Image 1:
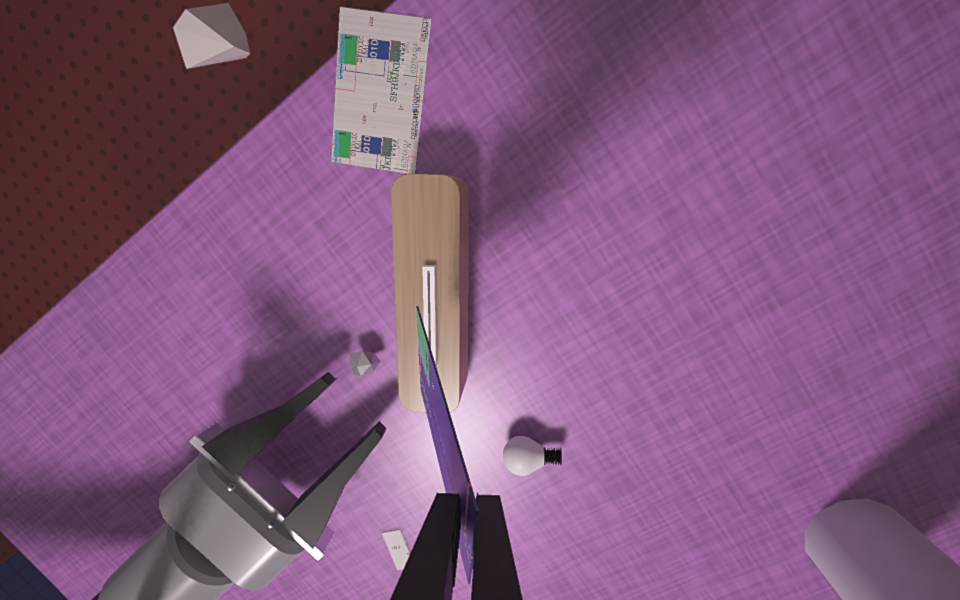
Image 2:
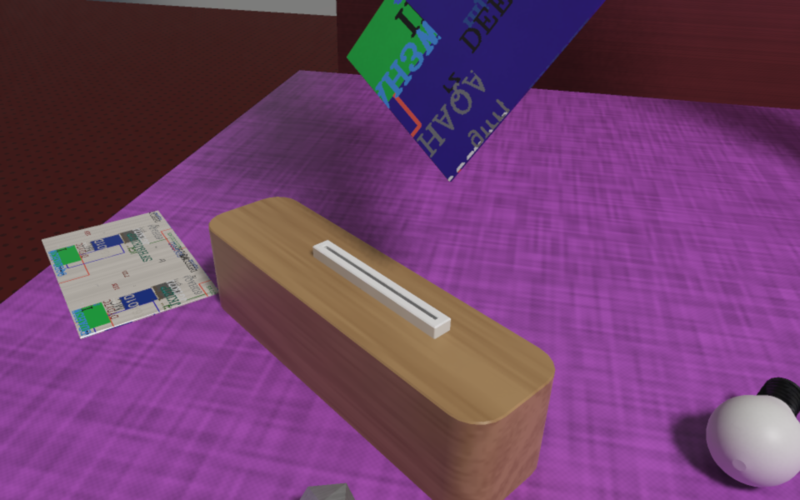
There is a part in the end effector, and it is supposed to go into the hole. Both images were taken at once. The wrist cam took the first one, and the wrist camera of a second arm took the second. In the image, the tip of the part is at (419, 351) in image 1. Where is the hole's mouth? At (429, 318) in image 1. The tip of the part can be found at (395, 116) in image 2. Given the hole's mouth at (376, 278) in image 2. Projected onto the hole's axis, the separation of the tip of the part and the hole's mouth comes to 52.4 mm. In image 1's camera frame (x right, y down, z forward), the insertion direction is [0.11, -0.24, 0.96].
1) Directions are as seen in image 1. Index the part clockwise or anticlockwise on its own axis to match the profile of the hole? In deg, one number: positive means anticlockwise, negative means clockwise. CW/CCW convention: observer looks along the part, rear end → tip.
0.0

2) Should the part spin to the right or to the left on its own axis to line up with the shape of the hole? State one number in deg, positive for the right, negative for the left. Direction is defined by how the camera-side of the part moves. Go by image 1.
0.0

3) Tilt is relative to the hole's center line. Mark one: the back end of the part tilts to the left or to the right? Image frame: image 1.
right

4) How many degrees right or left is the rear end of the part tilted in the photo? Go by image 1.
22.6° right.

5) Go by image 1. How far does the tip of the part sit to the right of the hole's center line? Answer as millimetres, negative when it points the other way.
+7

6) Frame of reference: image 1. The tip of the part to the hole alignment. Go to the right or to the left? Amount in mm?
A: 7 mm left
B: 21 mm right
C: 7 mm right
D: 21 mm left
A

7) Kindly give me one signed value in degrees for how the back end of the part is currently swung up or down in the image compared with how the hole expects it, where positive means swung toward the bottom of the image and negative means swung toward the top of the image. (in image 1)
+24.5°

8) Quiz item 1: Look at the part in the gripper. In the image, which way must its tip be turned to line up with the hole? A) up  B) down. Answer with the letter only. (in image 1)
B
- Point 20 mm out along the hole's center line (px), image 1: (420, 328)
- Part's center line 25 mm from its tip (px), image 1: (430, 394)
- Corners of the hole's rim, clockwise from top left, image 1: (427, 272), (429, 273), (431, 360), (429, 360)
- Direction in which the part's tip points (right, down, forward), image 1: [-0.29, -0.61, 0.73]
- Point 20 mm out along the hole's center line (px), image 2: (375, 224)
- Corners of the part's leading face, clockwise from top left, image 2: (348, 60), (350, 61), (447, 178), (446, 178)
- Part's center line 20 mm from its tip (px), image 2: (437, 59)
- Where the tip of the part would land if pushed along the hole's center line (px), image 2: (393, 270)
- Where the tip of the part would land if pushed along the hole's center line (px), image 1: (442, 318)
